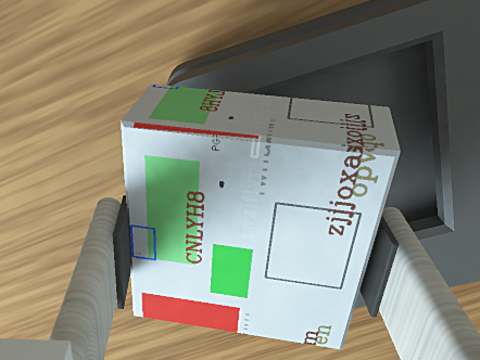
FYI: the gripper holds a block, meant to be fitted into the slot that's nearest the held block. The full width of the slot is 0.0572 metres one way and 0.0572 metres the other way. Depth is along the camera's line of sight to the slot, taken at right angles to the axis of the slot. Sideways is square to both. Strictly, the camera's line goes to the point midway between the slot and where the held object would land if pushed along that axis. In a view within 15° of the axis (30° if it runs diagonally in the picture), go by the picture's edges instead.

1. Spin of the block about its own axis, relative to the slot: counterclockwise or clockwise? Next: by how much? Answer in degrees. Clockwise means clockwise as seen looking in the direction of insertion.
Clockwise, 20°
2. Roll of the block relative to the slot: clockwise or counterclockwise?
Clockwise
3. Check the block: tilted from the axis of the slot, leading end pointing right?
Yes
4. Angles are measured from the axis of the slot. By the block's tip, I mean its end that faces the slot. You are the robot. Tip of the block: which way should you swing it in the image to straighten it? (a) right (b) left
b
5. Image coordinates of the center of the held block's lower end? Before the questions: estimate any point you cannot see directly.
(254, 196)
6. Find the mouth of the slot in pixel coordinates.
(339, 171)
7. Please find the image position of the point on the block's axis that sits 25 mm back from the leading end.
(243, 249)
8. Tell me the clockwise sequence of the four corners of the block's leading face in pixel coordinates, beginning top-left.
(155, 86), (383, 109), (337, 287), (158, 261)
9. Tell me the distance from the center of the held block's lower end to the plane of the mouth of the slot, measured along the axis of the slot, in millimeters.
14 mm
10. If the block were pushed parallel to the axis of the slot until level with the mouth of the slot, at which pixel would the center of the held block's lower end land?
(251, 174)
